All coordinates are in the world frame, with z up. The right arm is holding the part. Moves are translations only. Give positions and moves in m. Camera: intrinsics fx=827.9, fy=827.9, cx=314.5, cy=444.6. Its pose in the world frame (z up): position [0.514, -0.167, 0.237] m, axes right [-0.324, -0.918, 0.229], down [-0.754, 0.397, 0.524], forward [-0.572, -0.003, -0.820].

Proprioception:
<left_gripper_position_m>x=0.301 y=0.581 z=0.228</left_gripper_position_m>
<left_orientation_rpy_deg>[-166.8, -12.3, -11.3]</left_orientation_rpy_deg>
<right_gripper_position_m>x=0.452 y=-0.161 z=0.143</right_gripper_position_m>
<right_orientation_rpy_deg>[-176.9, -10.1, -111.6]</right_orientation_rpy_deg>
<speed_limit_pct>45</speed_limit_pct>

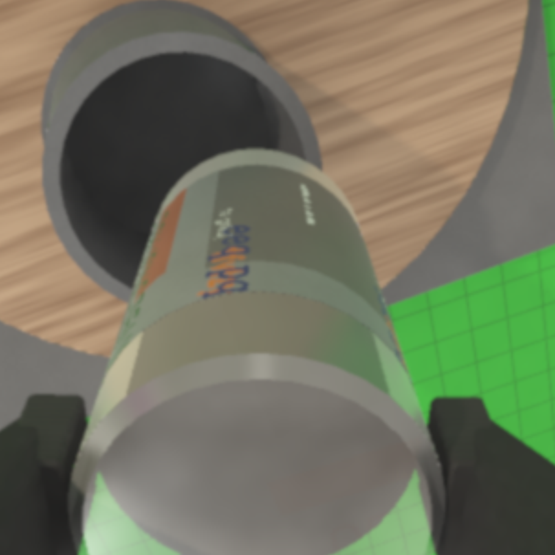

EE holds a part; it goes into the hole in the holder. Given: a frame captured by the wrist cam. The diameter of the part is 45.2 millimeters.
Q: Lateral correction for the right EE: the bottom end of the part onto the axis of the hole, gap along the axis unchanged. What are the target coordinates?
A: x=0.470 y=-0.153 z=0.143
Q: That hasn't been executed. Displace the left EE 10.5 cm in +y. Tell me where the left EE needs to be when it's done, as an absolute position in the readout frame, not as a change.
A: x=0.301 y=0.686 z=0.228
